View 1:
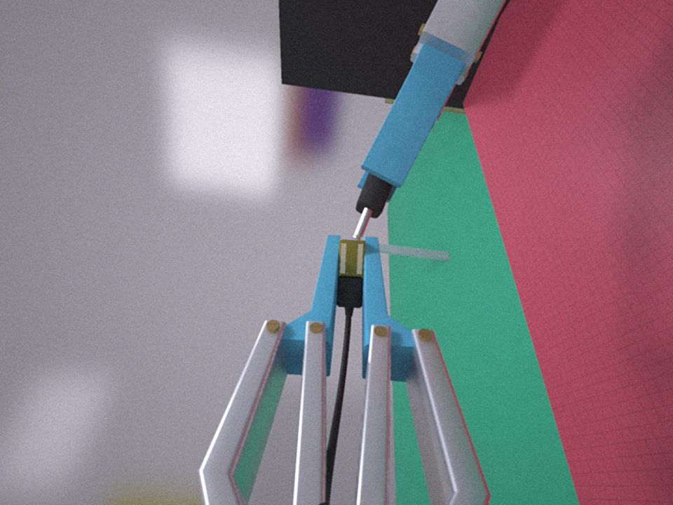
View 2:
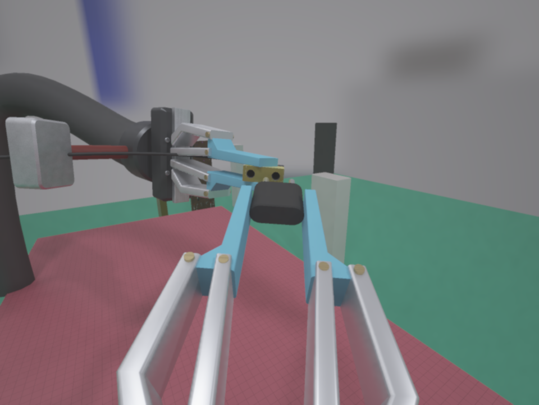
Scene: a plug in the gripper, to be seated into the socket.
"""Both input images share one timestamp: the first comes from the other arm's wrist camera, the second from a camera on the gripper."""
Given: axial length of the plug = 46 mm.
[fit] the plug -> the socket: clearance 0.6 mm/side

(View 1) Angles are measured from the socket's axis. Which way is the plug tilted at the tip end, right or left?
Left
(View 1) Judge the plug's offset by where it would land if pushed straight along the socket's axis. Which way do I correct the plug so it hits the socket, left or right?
left
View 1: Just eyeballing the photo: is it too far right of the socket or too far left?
It's too far right.
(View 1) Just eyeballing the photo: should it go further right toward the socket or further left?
It should go further left.
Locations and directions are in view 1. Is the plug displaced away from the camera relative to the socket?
Yes
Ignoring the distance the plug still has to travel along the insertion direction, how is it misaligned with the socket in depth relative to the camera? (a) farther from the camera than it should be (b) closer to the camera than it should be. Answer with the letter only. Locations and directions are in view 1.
a
